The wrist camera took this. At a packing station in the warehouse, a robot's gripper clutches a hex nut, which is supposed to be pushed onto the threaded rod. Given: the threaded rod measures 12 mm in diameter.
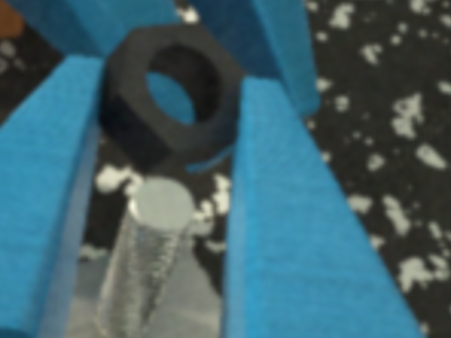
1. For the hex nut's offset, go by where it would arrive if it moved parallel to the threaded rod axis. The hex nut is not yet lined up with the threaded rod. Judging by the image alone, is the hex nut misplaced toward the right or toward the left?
Toward the left
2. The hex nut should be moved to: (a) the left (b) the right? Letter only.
b
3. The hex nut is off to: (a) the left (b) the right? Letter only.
a
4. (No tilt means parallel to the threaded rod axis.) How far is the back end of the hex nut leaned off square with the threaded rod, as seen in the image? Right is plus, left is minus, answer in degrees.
16.6°
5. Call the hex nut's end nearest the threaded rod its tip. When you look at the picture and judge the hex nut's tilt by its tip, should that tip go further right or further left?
The tip should go further right.
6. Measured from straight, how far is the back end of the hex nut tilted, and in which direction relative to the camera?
8.9°, toward the camera
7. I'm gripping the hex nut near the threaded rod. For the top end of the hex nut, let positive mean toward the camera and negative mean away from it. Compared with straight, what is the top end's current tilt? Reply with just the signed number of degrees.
8.9
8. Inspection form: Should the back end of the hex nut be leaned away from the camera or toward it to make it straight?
The back end should be leaned 8.9° away from the camera.
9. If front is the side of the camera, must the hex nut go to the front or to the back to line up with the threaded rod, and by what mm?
To the back, 3 mm.
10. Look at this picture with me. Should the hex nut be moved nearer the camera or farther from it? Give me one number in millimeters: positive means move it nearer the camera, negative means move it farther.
-3 mm
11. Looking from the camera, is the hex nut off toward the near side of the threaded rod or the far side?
Near side
